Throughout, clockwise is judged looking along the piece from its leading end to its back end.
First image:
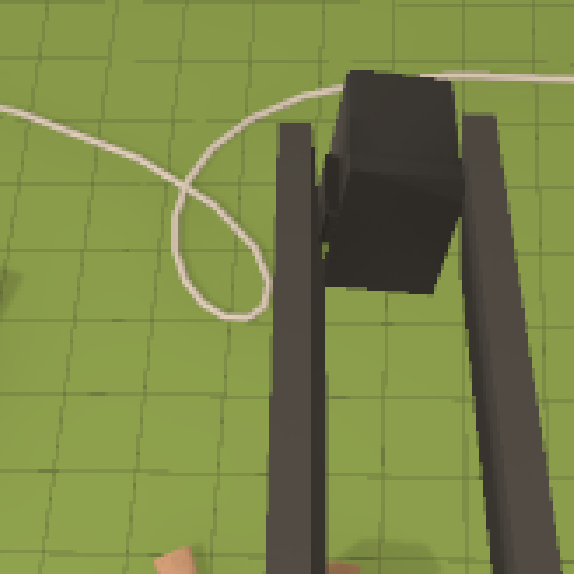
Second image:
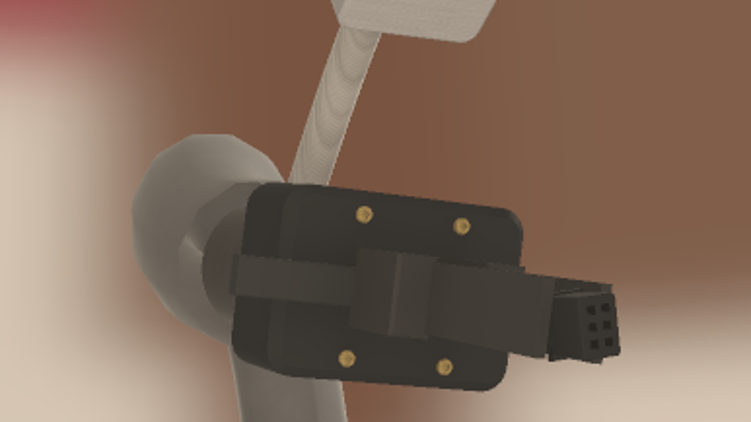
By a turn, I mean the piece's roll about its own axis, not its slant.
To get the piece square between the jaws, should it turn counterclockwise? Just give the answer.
no
